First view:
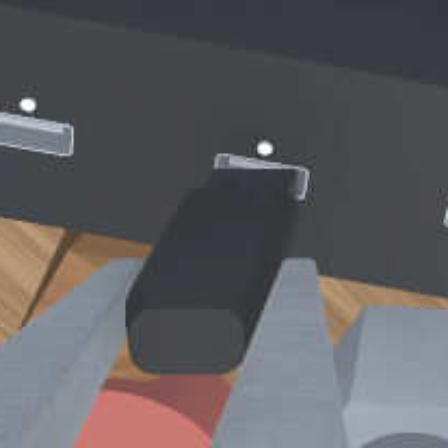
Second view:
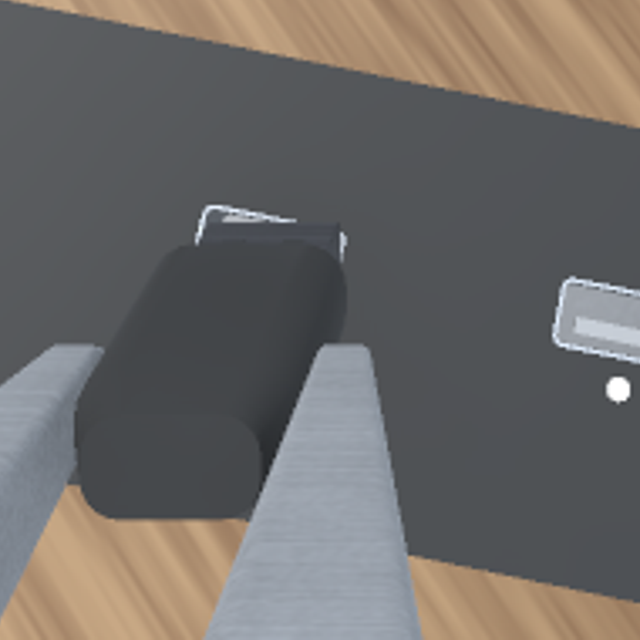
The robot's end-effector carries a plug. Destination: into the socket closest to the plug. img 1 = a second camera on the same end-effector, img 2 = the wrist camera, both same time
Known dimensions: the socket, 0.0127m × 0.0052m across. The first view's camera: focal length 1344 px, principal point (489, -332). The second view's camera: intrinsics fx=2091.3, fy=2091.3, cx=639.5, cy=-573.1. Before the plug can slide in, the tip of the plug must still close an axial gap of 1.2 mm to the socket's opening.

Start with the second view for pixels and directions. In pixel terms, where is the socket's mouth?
(268, 250)

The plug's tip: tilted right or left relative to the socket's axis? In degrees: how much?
2.6° right

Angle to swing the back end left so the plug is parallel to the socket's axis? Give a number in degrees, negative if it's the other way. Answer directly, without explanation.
-2.6

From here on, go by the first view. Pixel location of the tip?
(255, 184)

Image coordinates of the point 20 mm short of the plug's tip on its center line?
(227, 248)

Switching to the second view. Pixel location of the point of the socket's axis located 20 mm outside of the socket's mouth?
(241, 243)

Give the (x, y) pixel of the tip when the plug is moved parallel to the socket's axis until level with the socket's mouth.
(275, 246)

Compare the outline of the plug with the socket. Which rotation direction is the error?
Counterclockwise

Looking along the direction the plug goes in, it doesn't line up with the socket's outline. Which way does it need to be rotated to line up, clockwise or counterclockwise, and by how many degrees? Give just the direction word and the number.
clockwise 11.3

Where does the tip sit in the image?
(273, 245)

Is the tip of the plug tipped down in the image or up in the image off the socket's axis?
Up

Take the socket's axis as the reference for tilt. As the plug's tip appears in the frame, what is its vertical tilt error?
Tip tilted up

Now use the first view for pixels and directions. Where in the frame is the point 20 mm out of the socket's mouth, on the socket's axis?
(228, 291)

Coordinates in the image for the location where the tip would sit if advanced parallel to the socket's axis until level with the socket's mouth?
(256, 178)

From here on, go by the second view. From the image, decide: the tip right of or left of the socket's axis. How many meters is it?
0.0006 m right

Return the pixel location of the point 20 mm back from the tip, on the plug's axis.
(231, 336)

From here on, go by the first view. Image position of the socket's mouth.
(260, 176)

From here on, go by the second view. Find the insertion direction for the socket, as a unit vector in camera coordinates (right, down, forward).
[-0.05, 0.39, 0.92]
